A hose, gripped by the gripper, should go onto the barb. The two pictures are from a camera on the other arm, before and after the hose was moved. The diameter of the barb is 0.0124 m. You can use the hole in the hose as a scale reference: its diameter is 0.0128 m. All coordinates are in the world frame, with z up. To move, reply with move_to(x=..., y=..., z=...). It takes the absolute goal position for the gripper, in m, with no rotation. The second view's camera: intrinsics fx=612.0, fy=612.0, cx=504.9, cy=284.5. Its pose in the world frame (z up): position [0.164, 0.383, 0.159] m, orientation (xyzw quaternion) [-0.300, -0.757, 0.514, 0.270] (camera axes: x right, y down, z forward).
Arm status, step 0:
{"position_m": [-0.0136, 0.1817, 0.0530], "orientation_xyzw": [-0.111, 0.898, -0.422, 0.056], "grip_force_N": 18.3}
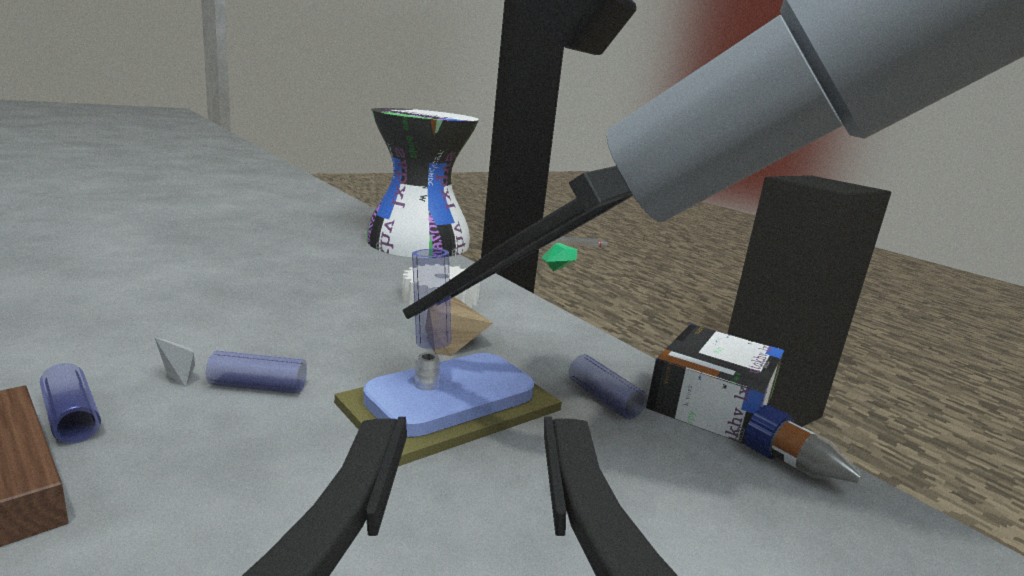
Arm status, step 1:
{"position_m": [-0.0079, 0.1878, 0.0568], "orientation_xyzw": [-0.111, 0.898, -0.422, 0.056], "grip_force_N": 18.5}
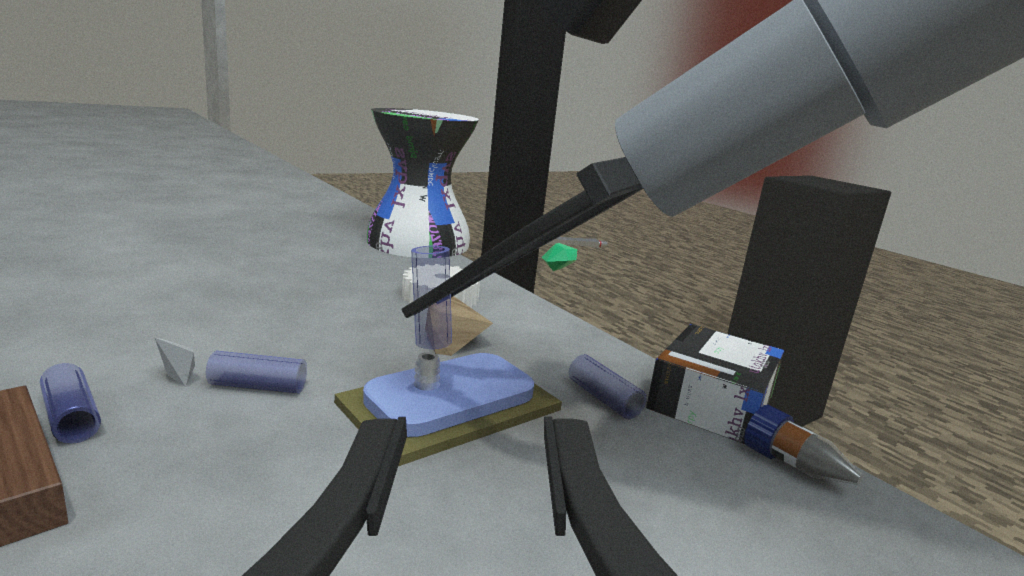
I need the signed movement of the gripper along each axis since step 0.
[0.0057, 0.0061, 0.0038]
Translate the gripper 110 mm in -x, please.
move_to(x=-0.1179, y=0.1878, z=0.0568)
